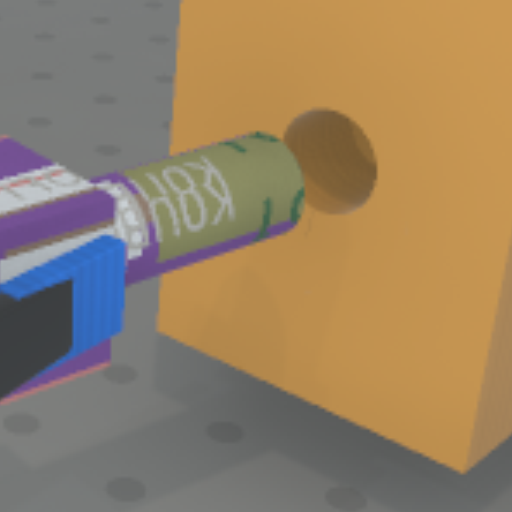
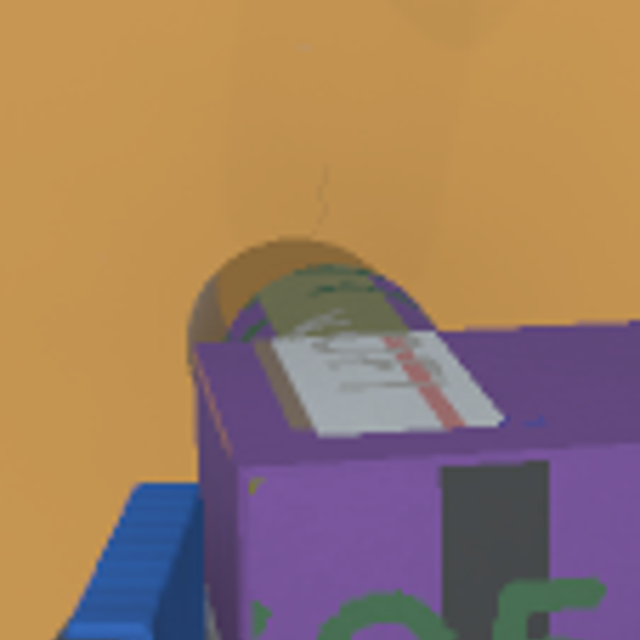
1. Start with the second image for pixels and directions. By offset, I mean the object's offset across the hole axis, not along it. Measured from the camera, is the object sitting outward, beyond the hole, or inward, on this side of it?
Inward
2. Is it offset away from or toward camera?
Toward
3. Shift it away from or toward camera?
Away
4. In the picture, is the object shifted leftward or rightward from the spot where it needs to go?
It's shifted rightward.
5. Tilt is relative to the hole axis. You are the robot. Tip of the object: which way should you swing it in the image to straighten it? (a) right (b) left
a
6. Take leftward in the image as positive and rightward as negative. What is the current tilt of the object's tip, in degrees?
11°
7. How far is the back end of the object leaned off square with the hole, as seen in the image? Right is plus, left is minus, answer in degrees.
11°
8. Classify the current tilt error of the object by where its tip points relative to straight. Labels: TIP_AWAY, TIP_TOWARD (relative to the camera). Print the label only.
TIP_AWAY
